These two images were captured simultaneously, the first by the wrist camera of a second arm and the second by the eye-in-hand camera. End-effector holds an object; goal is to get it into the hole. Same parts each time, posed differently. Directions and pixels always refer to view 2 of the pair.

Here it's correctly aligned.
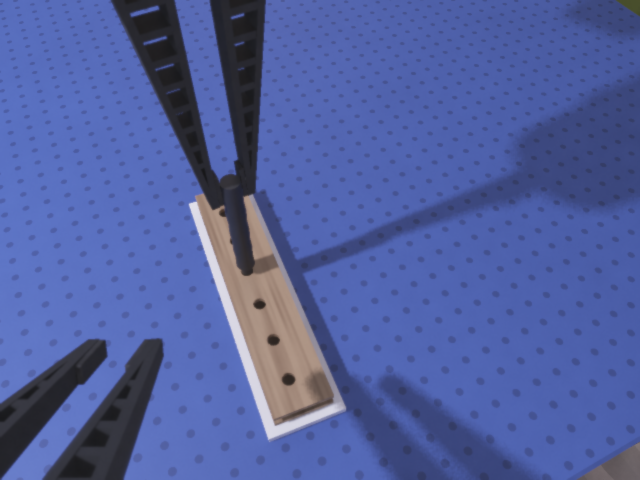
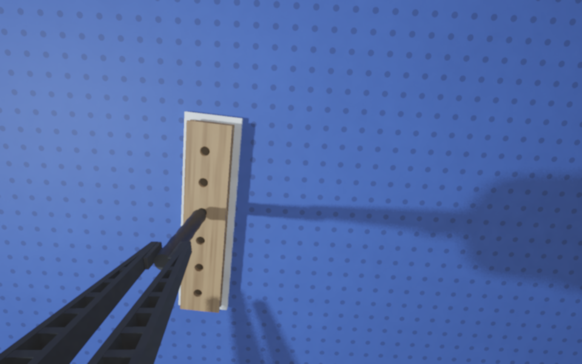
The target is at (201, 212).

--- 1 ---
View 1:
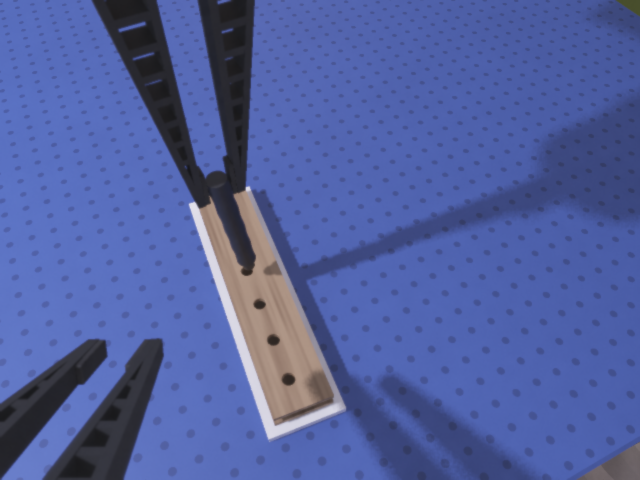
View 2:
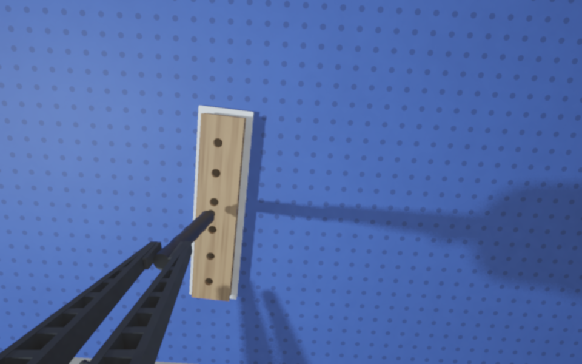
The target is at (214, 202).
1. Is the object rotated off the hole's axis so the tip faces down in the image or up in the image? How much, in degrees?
up, 0.8 deg
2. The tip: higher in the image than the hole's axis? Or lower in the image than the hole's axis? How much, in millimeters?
lower, 4.8 mm
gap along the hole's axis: 11.2 mm

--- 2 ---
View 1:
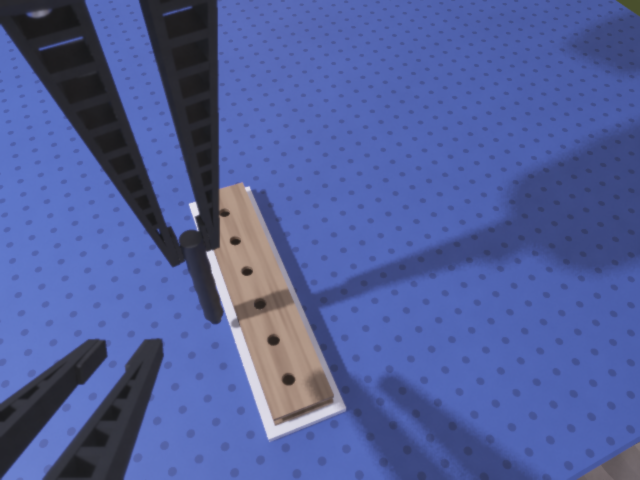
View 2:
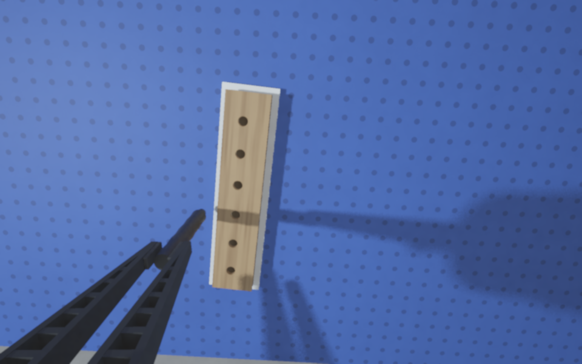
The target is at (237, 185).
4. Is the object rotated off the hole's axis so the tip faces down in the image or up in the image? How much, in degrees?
up, 1.1 deg
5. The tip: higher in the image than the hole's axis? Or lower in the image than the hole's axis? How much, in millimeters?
lower, 19.6 mm
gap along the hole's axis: 0.5 mm
